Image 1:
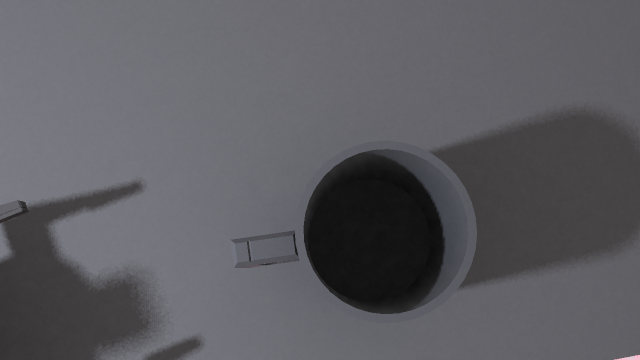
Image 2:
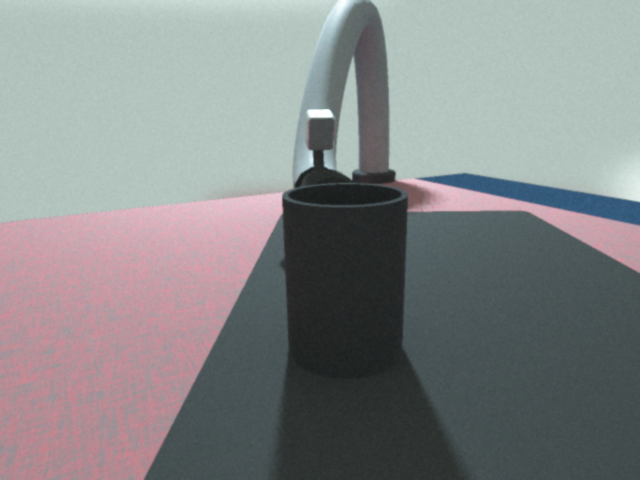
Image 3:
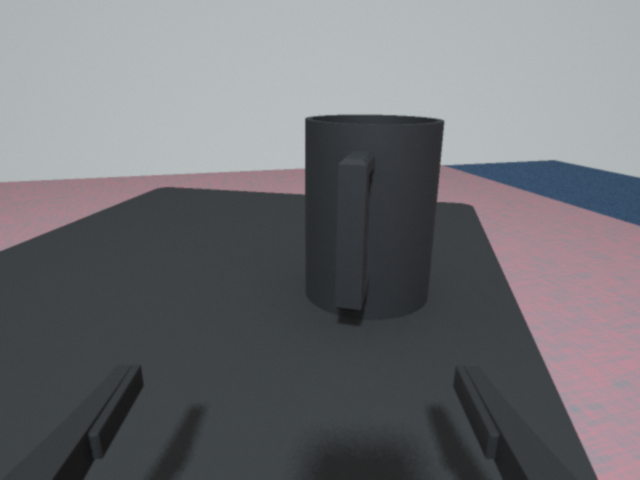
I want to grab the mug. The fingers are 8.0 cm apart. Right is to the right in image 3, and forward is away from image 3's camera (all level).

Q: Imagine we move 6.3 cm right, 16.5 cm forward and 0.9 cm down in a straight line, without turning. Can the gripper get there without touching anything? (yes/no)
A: no
